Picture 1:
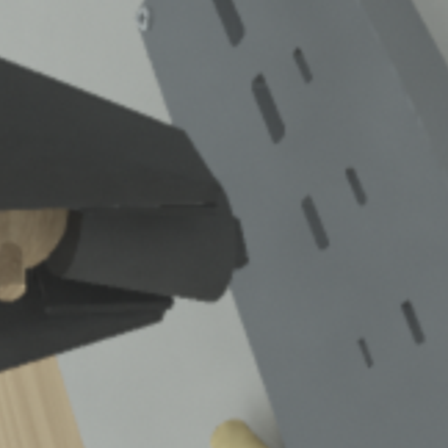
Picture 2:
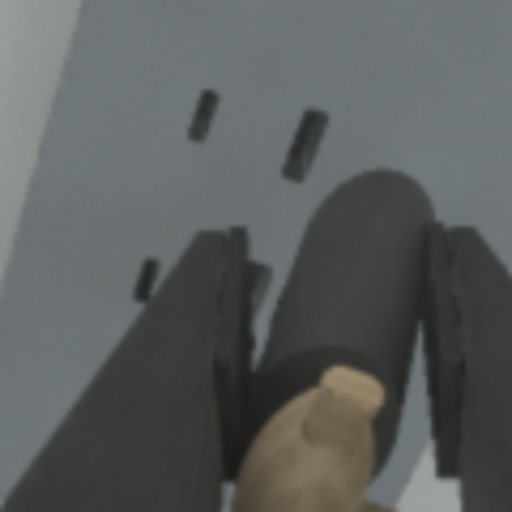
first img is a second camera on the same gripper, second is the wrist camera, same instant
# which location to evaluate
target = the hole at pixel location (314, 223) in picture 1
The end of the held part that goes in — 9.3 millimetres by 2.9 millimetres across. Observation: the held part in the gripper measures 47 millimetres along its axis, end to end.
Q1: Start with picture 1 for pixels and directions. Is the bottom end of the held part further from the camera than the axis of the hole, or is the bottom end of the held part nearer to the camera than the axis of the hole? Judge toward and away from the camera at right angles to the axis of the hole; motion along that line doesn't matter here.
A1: further
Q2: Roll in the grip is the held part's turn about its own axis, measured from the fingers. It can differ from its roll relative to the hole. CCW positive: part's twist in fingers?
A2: -19°
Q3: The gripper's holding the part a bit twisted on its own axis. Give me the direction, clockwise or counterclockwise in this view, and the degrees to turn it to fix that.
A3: Counterclockwise, 19°
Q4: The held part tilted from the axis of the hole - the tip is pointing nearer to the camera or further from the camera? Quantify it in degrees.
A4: further, 6 degrees
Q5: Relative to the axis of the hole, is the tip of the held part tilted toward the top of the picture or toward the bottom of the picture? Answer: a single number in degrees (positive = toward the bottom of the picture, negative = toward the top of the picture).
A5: 15
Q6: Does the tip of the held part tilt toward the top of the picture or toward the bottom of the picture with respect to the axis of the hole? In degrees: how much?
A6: down, 15 degrees
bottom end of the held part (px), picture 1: x=239, y=243
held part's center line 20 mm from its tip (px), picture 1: x=138, y=220
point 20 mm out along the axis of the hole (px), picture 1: x=212, y=233
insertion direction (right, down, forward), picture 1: [0.85, -0.10, 0.52]
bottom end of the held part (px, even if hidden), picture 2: x=375, y=217
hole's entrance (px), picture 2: x=304, y=146
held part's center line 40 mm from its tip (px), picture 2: x=300, y=486
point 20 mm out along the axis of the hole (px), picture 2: x=316, y=233
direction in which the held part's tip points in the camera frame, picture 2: [0.18, -0.44, 0.88]
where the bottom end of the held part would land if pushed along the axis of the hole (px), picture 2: x=366, y=175
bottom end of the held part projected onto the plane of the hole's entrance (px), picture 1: x=287, y=238
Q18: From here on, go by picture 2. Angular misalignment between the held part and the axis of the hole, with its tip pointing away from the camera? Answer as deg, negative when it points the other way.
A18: -4
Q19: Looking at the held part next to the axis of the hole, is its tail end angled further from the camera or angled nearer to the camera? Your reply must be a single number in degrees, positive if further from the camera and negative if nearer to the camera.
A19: 4
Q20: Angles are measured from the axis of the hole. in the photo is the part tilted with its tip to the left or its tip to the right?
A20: right
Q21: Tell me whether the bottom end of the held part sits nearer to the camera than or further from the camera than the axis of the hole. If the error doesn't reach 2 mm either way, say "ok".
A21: further
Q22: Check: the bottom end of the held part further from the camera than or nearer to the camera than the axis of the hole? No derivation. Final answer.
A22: further
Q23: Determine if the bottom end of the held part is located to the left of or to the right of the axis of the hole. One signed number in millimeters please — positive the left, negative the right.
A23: -6
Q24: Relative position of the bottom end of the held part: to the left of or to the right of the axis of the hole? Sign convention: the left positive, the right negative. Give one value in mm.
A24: -6
